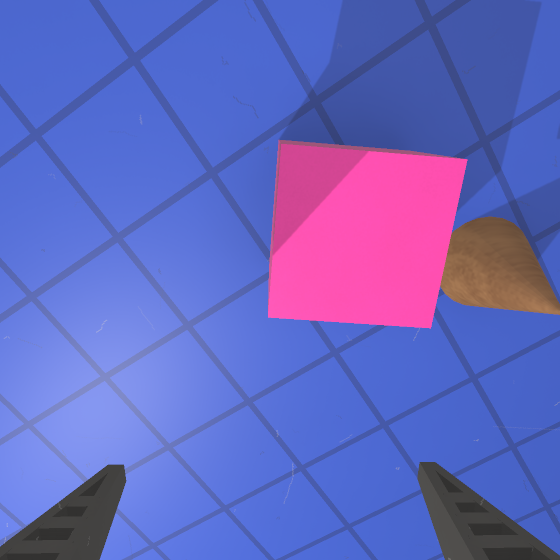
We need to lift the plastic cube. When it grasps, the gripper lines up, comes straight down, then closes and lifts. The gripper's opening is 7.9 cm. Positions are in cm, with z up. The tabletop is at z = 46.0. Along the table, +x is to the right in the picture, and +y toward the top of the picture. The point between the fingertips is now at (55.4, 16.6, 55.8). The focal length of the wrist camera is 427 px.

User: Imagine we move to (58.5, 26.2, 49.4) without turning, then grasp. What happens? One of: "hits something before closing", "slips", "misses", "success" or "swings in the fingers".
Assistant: misses

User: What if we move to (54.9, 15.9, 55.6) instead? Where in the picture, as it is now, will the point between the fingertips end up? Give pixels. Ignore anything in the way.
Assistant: (253, 487)

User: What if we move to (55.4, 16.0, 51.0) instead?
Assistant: (272, 388)

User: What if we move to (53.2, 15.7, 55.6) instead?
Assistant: (193, 492)

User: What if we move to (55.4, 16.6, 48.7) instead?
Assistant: (272, 344)

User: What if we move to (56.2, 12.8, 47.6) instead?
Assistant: (288, 405)

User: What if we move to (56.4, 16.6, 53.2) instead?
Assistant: (302, 409)

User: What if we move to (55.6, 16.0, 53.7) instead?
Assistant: (276, 436)
